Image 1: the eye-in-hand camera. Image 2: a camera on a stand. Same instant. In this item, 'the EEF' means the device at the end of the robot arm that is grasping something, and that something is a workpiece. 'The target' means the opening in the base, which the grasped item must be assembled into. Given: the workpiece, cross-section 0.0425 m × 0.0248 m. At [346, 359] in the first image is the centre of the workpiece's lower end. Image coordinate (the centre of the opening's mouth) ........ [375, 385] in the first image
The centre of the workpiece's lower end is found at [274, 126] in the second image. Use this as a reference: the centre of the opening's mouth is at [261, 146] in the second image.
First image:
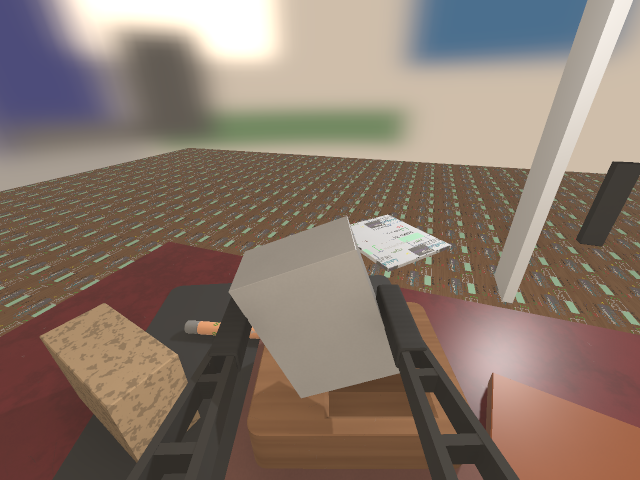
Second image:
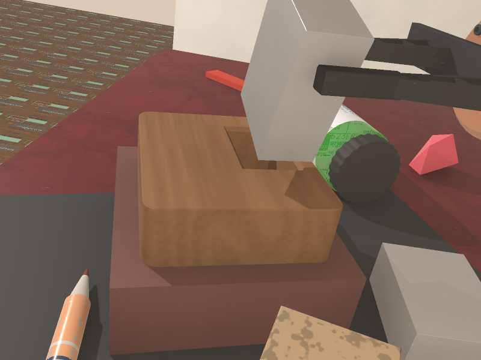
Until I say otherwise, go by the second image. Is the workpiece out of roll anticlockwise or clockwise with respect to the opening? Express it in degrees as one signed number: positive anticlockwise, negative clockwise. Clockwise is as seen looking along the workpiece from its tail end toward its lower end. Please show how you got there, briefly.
Across its lower end, its midline runs from [248, 125] to [300, 128]
Matched to the opening, that would run from [248, 124] to [300, 128]
So it's rolled about 2° anticlockwise
Final answer: 2
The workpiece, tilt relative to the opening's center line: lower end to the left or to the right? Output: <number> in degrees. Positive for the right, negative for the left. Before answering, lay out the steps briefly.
Lower end at [274, 126]
50 mm back along its center line: [312, 28]
If it were straight, that would be at [296, 11]
The difference has a component of 17.5 px to the right
At about 2.6 px/mm, that's 17.5 / 2.6 = 6.7 mm
Its tail end leans asin(6.7 / 50) = 8° that way, so its lower end points to the left
Final answer: -8
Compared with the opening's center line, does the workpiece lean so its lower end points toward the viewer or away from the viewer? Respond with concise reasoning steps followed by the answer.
If it were straight, the workpiece would be seen about 69° from end-on
It's seen about 51° from end-on
Its tail end leans 69 - 51 = 18° toward the viewer, so its lower end points away from the viewer
Final answer: Away
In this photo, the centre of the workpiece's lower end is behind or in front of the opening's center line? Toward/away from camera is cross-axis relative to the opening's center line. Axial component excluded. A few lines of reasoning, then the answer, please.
The second image: lower end at [274, 126], opening at [261, 146]
The first image: lower end at [346, 359], opening at [375, 385]
Let g be the gap along the axis, d the offset away from the second image's camera, and s the offset to the right in the second image
s ≈ 4.3 mm
In the second image it looks 9.9 mm out along the axis: 0.91 g + 0.4 d = 9.9
In the first image it looks -13.7 mm across the axis (right is positive): 1.0 d - 0.06 s = -13.7
Solving: g = 16.8 mm, d = -13.4 mm
Final answer: In front
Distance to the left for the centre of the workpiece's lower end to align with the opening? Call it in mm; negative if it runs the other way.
4.3
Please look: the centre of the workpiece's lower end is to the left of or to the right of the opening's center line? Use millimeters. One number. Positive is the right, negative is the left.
4.3
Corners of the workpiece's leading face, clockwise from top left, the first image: [302, 349], [386, 325], [401, 373], [301, 398]
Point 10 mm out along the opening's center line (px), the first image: [377, 370]
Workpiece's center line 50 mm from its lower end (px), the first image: [304, 274]
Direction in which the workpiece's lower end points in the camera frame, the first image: [0.35, 0.82, 0.46]
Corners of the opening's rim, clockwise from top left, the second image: [227, 127], [275, 130], [300, 168], [245, 166]
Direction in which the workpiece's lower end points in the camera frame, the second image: [-0.23, 0.65, 0.73]
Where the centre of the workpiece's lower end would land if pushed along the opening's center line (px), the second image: [268, 159]
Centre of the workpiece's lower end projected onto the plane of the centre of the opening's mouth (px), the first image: [345, 384]
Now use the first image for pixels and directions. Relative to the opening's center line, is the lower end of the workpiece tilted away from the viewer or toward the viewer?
Away
